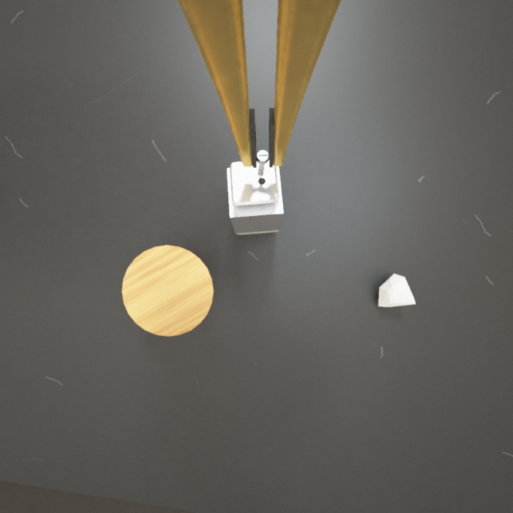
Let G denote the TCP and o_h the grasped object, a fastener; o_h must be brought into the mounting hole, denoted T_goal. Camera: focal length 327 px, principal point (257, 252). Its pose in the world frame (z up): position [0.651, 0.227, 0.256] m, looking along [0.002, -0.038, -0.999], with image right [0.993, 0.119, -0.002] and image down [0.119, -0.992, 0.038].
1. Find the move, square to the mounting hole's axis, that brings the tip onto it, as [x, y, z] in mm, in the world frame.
[0.9, -2.4, 0.7]
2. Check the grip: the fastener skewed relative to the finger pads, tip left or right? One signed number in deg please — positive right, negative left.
-5
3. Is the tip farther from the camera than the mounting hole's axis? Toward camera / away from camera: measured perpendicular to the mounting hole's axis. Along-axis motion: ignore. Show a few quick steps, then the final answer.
Tip at (260, 174), mounting hole at (261, 181)
Gap along the axis ≈ 2.6 mm
Pushed straight in, it lands at (260, 176)
Its miss has a component of 4.8 px farther from the camera
Scale that way ≈ 1.82 px/mm
Offset = 4.8 / 1.82 = 2.6 mm
So: yes
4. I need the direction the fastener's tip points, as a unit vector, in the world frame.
[-0.02, -0.29, -0.96]
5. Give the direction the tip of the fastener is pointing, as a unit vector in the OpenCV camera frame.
[-0.06, 0.25, 0.97]
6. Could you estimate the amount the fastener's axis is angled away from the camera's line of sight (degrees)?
28
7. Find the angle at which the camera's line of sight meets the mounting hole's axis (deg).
25
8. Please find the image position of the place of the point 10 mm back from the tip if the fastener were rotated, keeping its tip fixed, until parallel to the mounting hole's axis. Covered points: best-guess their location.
(260, 164)
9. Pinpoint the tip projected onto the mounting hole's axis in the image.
(261, 178)
